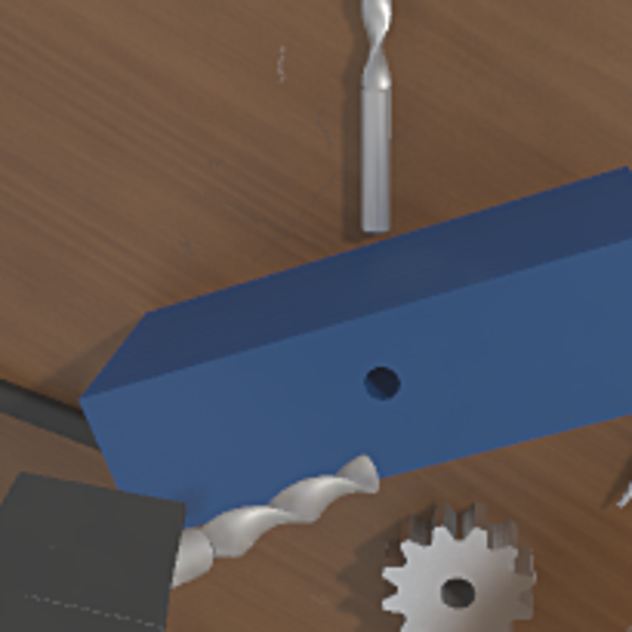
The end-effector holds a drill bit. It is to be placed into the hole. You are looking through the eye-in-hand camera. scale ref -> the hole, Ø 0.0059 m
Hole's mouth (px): [382, 383]
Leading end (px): [369, 473]
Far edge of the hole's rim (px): [379, 399]
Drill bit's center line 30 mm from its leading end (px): [220, 539]
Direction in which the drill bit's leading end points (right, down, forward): [0.62, -0.14, 0.77]
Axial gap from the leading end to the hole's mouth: 29 mm
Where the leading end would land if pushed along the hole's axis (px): [385, 389]
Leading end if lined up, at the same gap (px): [365, 466]
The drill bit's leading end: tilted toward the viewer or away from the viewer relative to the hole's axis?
Away
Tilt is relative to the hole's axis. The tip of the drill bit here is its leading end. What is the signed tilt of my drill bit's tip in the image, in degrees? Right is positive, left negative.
32°
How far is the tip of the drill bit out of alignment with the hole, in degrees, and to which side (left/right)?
32 degrees, right
